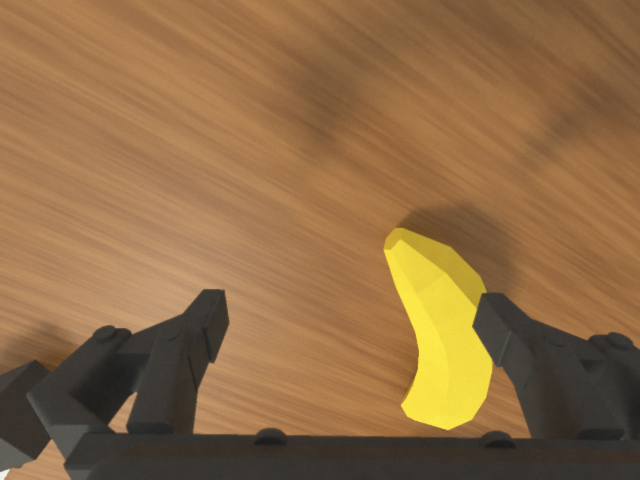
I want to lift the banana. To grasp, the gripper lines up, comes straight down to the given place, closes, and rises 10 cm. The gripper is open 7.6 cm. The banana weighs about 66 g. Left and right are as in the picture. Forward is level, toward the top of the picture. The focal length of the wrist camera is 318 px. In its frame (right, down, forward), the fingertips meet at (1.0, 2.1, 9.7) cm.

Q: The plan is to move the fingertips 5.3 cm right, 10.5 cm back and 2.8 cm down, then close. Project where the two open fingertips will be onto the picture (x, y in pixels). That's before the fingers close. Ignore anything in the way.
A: (366, 431) and (509, 433)

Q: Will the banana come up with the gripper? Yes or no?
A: No
